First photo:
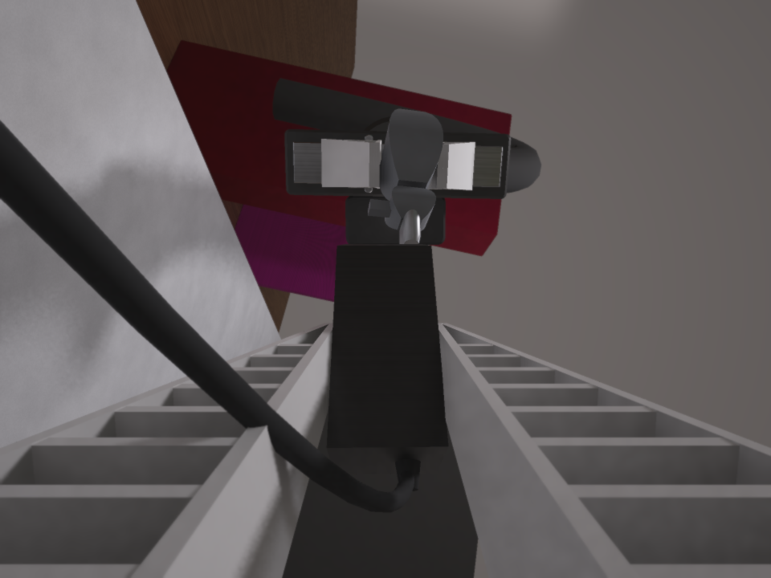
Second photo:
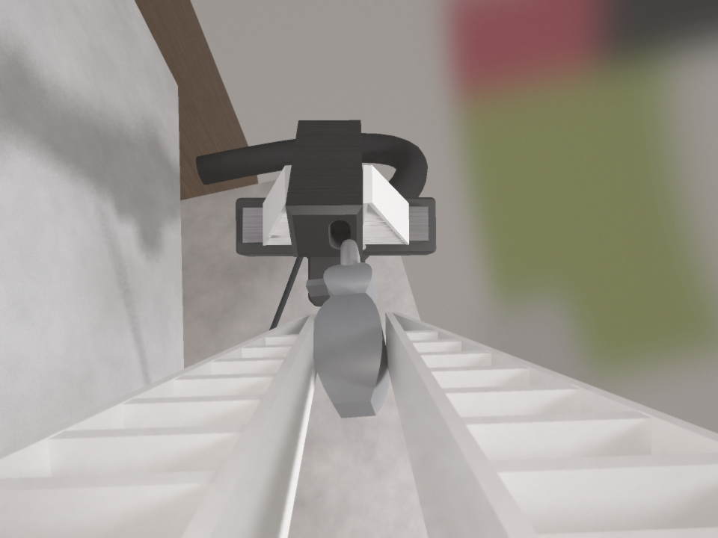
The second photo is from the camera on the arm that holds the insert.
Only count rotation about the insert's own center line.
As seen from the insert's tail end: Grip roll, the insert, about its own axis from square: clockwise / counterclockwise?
Counterclockwise
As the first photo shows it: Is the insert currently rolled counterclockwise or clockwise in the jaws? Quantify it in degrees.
Clockwise, 8°
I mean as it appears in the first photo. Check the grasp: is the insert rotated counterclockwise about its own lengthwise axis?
No
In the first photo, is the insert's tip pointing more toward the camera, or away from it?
Toward
